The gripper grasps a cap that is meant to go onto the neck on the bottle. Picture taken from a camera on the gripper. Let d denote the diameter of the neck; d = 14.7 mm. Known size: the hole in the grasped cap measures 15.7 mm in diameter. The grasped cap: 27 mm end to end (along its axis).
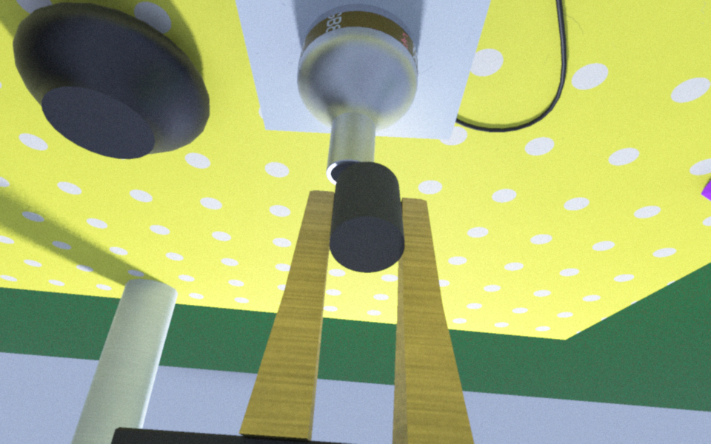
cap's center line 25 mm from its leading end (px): [367, 242]
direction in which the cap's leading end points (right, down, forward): [0.02, -0.62, 0.78]
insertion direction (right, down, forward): [0.06, -0.86, 0.51]
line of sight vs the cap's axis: 34 degrees
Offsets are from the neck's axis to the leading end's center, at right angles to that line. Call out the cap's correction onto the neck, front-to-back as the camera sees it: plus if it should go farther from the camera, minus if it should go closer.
-1.6 mm
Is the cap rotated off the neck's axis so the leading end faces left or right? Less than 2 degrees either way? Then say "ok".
ok
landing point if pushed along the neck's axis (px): [367, 179]
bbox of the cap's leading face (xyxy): [335, 161, 399, 213]
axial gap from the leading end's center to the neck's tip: 3.5 mm
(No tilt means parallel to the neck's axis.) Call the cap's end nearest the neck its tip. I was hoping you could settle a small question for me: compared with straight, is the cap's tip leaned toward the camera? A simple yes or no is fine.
No
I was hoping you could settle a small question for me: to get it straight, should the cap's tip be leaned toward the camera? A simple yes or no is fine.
Yes
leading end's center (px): [367, 188]
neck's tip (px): [349, 175]
